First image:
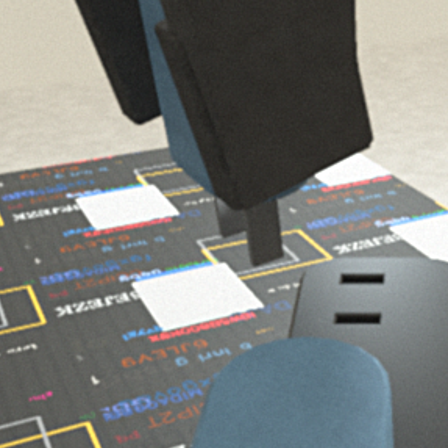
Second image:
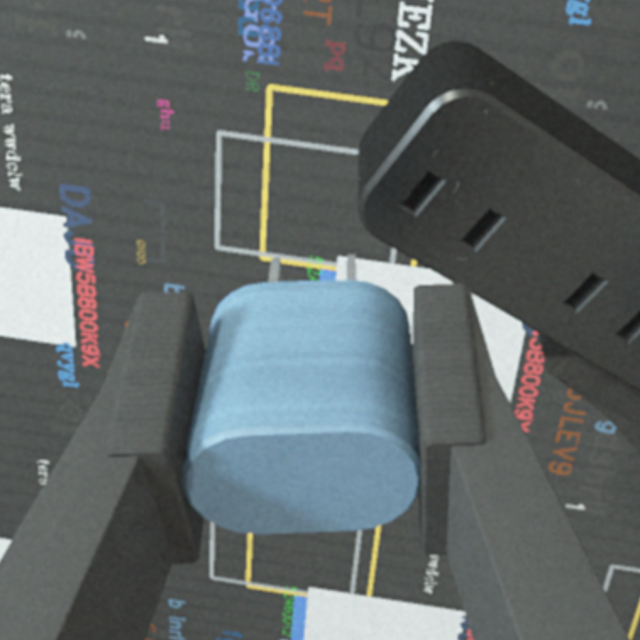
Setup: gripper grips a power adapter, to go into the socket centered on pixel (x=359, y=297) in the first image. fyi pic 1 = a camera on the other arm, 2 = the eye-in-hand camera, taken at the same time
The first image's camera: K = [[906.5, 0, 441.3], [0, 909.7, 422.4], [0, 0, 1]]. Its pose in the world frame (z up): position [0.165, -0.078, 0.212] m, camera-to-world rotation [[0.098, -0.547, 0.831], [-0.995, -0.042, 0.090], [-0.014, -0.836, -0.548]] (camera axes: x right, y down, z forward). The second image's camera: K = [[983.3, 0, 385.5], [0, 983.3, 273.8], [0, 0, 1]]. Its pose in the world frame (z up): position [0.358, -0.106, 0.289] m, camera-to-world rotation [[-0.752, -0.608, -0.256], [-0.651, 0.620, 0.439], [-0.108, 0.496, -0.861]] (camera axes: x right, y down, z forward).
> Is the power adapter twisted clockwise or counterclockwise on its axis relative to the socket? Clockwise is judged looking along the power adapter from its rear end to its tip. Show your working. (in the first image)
Across its tip, its midline runs from (236, 252) to (266, 242)
Matched to the socket, that would run from (235, 247) to (268, 247)
So it's rolled about 36° counterclockwise
Answer: Counterclockwise

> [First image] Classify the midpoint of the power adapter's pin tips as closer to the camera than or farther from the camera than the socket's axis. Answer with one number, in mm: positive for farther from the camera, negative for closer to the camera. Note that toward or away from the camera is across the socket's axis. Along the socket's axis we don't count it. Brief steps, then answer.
The first image: tip at (251, 247), socket at (359, 297)
The second image: tip at (314, 270), socket at (452, 212)
Let g be the gap along the axis, d the offset away from the first image's camera, and s the offset to the right in the first image
s ≈ -18.8 mm
In the first image it looks 10.8 mm out along the axis: 0.83 g + 0.56 d + 0.04 s = 10.8
In the second image it looks 6.2 mm out along the axis: 0.52 g - 0.49 d - 0.7 s = 6.2
Solving: g = 2.5 mm, d = 16.9 mm
Answer: 16.9

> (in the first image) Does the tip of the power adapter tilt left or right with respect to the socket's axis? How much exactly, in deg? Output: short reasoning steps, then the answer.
Tip at (251, 247)
10 mm back along its center line: (244, 199)
If it were straight, that would be at (244, 199)
The difference has a component of 0.7 px right
At about 5.51 px/mm, that's 0.7 / 5.51 = 0.1 mm
Its rear end leans asin(0.1 / 10) = 1° that way, so its tip points left
Answer: 1° left

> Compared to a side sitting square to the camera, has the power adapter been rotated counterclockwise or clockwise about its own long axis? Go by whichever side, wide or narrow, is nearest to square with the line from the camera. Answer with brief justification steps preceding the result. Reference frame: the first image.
Across its tip, its midline runs from (236, 252) to (266, 242)
Square to the camera, that would run from (235, 249) to (268, 245)
So it's rolled about 23° counterclockwise
Answer: Counterclockwise

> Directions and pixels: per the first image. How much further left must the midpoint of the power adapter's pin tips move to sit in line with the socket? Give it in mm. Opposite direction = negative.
-18.8

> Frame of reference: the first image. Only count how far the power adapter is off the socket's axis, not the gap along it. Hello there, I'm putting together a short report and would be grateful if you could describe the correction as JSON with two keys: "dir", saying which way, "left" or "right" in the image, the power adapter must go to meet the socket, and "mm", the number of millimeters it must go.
{"dir": "right", "mm": 18.8}

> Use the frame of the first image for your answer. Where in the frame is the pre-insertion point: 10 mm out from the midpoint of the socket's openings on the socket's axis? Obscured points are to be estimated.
(356, 250)

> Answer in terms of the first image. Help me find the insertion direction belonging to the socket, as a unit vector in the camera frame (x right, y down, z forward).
[0.00, 0.74, 0.67]

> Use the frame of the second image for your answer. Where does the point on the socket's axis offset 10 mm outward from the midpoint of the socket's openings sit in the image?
(457, 244)

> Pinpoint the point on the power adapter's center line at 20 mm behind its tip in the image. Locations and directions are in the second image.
(310, 342)

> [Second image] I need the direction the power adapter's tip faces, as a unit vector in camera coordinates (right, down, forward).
[-0.03, -0.55, 0.83]

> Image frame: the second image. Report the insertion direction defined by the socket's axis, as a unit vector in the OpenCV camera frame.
[-0.02, -0.56, 0.83]

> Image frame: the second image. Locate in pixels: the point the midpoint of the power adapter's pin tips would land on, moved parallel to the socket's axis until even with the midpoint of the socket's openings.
(315, 262)

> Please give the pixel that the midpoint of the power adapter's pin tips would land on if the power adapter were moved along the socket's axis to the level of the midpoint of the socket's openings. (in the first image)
(253, 258)
